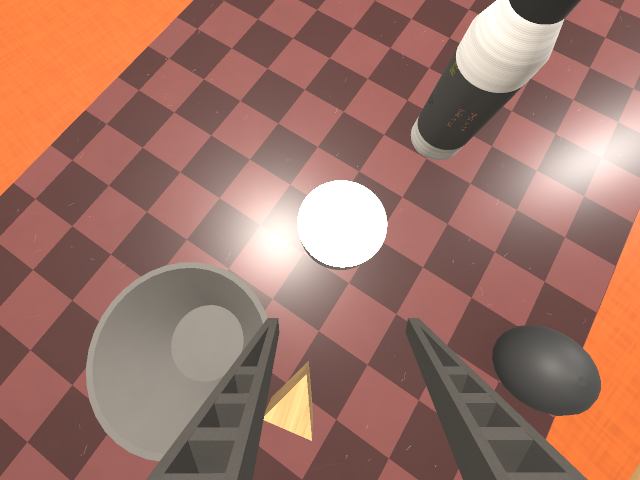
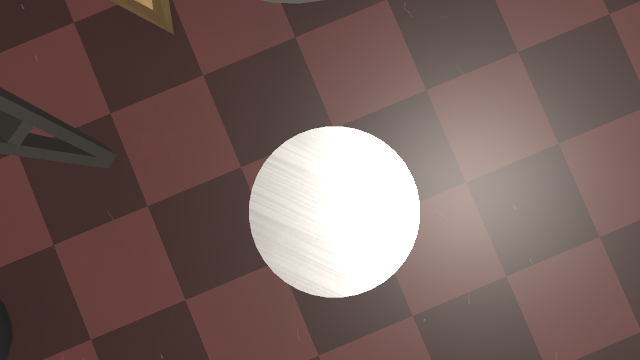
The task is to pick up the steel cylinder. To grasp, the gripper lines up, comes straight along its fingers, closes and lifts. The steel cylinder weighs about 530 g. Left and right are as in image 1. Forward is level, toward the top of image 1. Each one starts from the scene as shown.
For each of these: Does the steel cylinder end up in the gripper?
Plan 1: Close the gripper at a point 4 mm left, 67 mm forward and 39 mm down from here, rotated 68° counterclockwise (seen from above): No.
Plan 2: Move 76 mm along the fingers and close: No.
